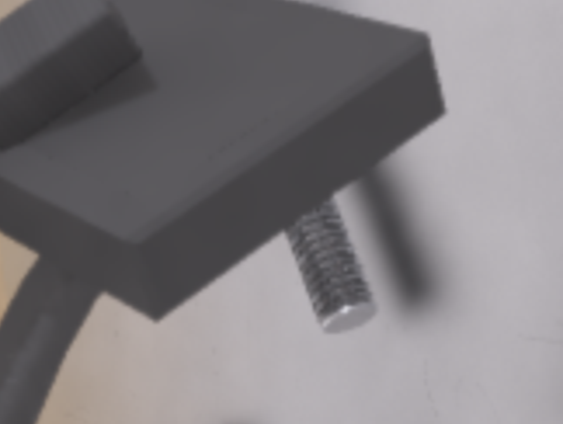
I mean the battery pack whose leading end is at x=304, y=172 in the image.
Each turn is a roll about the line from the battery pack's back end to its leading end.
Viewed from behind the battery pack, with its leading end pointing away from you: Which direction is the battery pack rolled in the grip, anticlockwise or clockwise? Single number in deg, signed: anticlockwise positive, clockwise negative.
17
